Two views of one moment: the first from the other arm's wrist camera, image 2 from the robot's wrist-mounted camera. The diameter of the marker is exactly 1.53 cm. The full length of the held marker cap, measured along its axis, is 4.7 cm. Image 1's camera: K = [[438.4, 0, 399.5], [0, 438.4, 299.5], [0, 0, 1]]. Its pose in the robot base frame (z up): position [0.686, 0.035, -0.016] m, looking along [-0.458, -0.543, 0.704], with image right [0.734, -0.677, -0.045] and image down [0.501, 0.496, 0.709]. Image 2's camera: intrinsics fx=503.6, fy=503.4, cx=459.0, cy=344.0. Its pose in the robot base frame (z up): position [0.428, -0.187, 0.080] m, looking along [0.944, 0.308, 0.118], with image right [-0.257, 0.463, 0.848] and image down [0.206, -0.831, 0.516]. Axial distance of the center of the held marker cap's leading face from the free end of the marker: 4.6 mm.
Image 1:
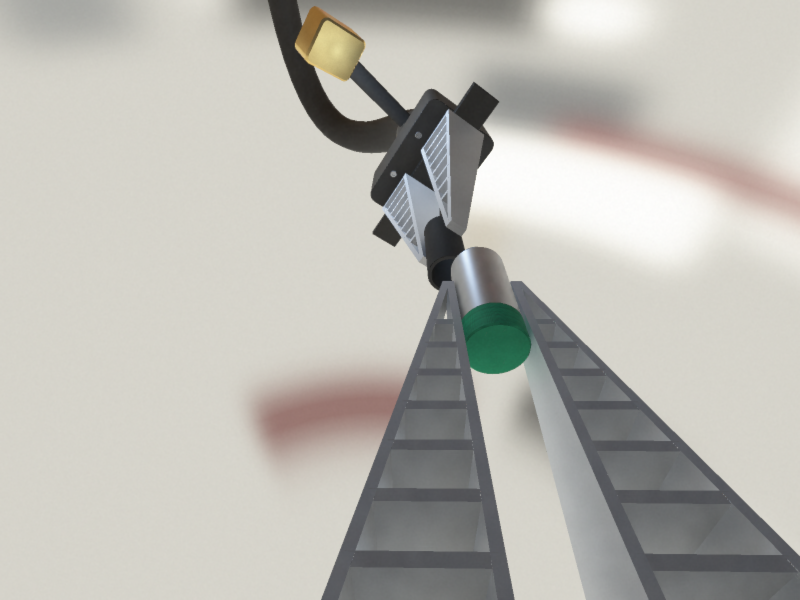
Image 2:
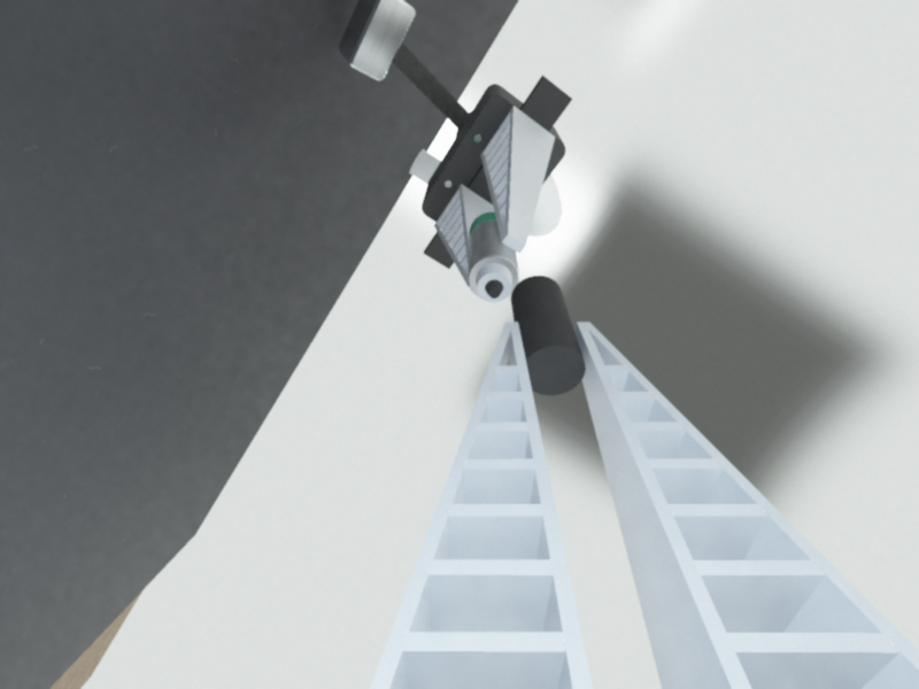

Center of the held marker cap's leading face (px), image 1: (449, 274)
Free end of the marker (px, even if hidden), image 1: (473, 255)
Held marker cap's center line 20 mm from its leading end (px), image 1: (445, 254)
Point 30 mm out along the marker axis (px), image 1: (466, 225)
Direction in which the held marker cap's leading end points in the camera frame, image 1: [-0.01, 0.55, -0.83]
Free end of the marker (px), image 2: (494, 293)
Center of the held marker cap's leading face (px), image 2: (536, 297)
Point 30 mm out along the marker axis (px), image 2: (496, 335)
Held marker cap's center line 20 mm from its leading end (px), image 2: (542, 325)
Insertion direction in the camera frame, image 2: [0.03, -0.57, 0.82]
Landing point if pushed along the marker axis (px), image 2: (535, 292)
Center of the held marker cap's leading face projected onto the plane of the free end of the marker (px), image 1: (449, 280)
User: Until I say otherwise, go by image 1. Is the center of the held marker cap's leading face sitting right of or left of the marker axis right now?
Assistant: Left
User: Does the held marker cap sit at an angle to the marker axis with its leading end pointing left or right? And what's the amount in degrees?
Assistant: 1° right
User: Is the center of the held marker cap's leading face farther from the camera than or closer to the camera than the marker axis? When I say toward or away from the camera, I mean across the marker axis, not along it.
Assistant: Farther
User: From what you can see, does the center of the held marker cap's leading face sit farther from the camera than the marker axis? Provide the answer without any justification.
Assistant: Yes
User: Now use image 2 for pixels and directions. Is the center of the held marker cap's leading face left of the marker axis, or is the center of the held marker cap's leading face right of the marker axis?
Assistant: Right
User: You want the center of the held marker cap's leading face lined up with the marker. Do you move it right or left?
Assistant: Left
